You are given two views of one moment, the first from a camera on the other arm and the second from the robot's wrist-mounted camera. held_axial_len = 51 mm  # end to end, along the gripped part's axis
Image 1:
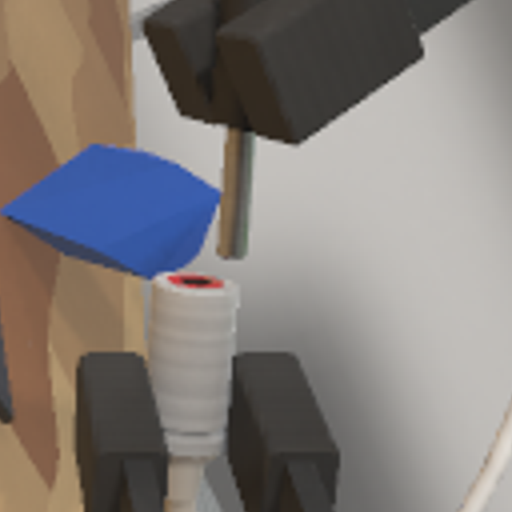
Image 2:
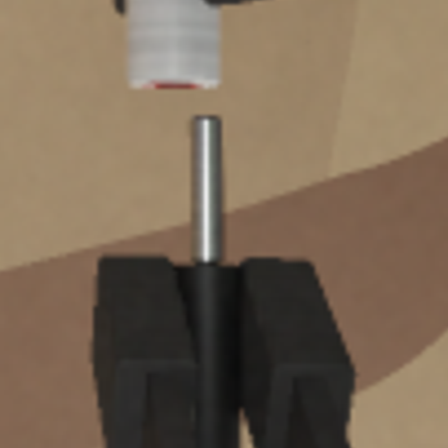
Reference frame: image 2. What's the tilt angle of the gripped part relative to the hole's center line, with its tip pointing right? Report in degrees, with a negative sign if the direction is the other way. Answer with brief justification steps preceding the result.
Tip at (206, 115)
30 mm back along its center line: (207, 366)
If it were straight, that would be at (207, 366)
The difference has a component of 0.2 px right
At about 8.5 px/mm, that's 0.2 / 8.5 = 0.0 mm
Its tail end leans asin(0.0 / 30) = 0° that way
Answer: 0
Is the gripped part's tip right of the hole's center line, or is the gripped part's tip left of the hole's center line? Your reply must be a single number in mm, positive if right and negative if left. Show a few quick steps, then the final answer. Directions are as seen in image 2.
Tip at (206, 115), hole at (173, 85)
Gap along the axis ≈ 3.9 mm
Pushed straight in, it lands at (205, 83)
Its miss has a component of 32.3 px right
Scale that way ≈ 8.2 px/mm
Offset = 32.3 / 8.2 = 3.9 mm
Answer: 3.9
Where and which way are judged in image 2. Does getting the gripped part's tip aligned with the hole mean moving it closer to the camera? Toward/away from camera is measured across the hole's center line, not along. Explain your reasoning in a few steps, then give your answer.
Image 2: tip at (206, 115), hole at (173, 85)
Image 1: tip at (231, 258), hole at (195, 281)
Let g be the gap along the axis, d the offset away from image 2's camera, and s the offset to the right in image 2
s ≈ 3.9 mm
In image 2 it looks 3.7 mm out along the axis: 1.0 g + 0.09 d = 3.7
In image 1 it looks 4.5 mm across the axis (right is positive): -0.71 d + 0.71 s = 4.5
Solving: g = 3.9 mm, d = -2.4 mm
Answer: no
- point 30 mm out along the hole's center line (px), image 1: (212, 59)
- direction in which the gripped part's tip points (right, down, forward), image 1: [-0.05, 0.99, 0.12]
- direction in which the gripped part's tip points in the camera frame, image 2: [0.02, -0.99, 0.16]
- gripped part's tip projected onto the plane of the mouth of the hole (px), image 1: (229, 286)
